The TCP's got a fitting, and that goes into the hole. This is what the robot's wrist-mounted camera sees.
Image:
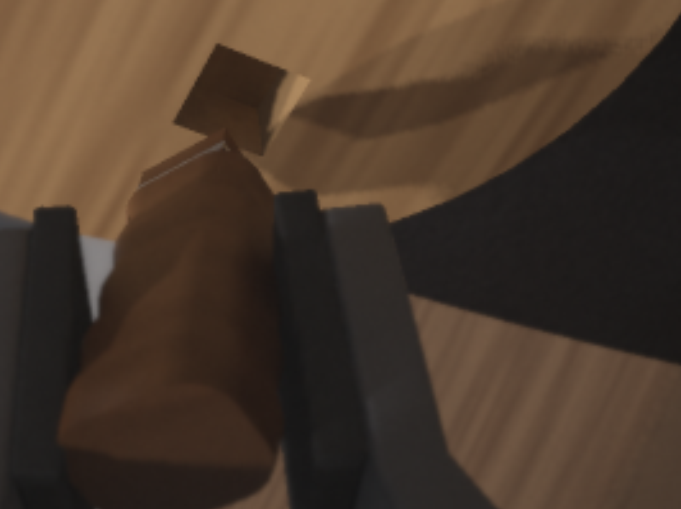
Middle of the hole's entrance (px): (240, 102)
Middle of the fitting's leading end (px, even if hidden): (210, 177)
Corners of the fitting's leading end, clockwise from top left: (162, 166), (222, 134), (258, 188), (198, 219)
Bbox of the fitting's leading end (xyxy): [162, 134, 258, 219]
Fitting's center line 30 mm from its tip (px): (169, 431)
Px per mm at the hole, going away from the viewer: 11.1
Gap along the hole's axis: 3.3 mm
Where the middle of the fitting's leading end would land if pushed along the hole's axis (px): (209, 152)
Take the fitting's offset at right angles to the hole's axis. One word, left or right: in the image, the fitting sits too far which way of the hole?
left
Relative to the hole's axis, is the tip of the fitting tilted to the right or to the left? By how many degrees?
Right, 4 degrees
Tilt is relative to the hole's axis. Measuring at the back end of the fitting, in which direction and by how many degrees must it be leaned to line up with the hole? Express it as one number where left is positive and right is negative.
-4°
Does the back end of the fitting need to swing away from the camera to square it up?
Yes
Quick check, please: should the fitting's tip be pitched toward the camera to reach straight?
Yes
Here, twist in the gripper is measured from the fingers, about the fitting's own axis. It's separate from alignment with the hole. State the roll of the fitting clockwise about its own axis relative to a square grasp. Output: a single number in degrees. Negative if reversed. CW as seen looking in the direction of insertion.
-29
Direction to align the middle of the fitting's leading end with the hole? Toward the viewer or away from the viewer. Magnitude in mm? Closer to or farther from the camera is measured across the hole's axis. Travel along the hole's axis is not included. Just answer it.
Toward, 4.4 mm
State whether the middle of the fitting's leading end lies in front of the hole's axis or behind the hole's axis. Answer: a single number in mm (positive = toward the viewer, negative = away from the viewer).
-4.4
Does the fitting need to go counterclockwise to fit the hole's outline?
Yes
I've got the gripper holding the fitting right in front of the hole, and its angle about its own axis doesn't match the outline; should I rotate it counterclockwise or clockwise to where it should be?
Rotate it 32° counterclockwise.
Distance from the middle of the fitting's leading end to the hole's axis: 5.2 mm
